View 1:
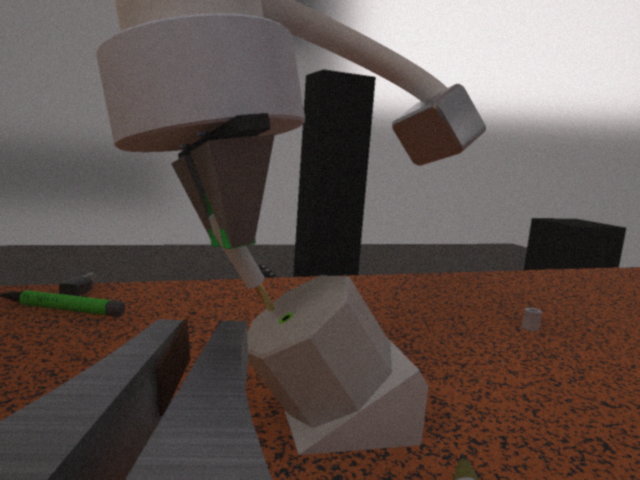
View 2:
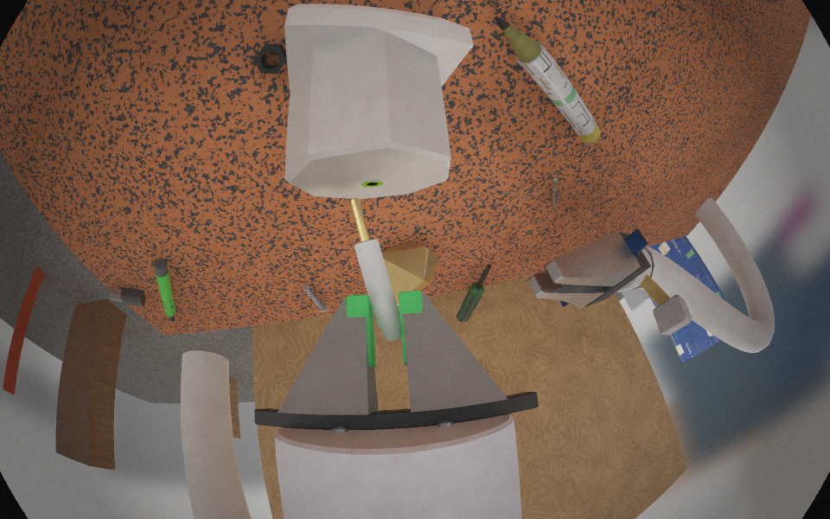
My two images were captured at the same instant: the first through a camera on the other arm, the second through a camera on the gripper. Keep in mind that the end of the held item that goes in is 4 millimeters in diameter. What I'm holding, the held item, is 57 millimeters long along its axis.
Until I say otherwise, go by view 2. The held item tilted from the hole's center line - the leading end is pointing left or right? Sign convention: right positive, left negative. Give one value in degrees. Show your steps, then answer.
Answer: Leading end at x=354, y=199
50 mm back along its center line: x=389, y=322
If it were straight, that would be at x=363, y=326
The difference has a component of 26.0 px right
At about 2.57 px/mm, that's 26.0 / 2.57 = 10.1 mm
Its back end leans asin(10.1 / 50) = 12° that way, so its leading end points left
Answer: -12

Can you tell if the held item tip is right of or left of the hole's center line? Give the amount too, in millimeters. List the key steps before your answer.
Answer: Leading end at x=354, y=199, hole at x=372, y=184
Gap along the axis ≈ 5.0 mm
Pushed straight in, it lands at x=353, y=186
Its miss has a component of 18.9 px left
Scale that way ≈ 2.54 px/mm
Offset = 18.9 / 2.54 = 7.4 mm
Answer: 7.4 mm left

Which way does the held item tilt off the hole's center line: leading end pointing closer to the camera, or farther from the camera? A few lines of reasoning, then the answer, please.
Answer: If it were straight, the held item would be seen about 76° from end-on
It's seen about 74° from end-on
Its back end leans 76 - 74 = 2° closer to the camera, so its leading end points farther from the camera
Answer: farther

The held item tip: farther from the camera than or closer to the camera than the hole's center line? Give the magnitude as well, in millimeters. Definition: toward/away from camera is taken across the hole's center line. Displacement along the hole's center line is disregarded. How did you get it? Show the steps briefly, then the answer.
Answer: View 2: leading end at x=354, y=199, hole at x=372, y=184
View 1: leading end at x=272, y=309, hole at x=285, y=318
Let g be the gap along the axis, d the offset away from view 2's camera, and s the offset to the right in view 2
s ≈ -7.4 mm
In view 2 it looks 5.4 mm out along the axis: 0.96 g + 0.28 d + 0.01 s = 5.4
In view 1 it looks -3.2 mm across the axis (right is positive): -0.99 d + 0.1 s = -3.2
Solving: g = 5.0 mm, d = 2.5 mm
Answer: 2.5 mm farther
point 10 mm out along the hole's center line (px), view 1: x=274, y=301
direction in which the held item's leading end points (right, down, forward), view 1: [0.40, 0.79, 0.47]
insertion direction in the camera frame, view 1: [0.51, 0.81, 0.29]
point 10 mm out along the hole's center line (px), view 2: x=373, y=208
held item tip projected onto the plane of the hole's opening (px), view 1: x=277, y=317

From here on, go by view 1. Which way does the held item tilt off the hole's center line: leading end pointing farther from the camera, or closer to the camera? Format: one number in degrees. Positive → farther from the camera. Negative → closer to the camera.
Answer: 11

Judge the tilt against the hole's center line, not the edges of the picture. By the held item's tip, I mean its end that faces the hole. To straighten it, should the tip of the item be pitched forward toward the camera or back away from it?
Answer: The tip should be pitched forward toward the camera.
